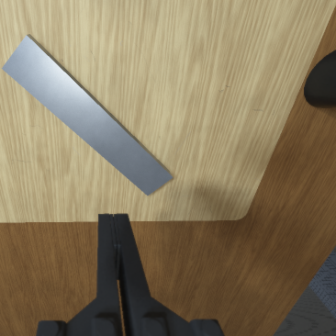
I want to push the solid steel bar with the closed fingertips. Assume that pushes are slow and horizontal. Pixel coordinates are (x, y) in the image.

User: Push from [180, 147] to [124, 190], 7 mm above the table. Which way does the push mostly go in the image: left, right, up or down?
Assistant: left

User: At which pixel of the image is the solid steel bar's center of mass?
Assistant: [97, 126]

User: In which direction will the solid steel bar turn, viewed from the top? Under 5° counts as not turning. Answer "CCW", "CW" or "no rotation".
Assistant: CW
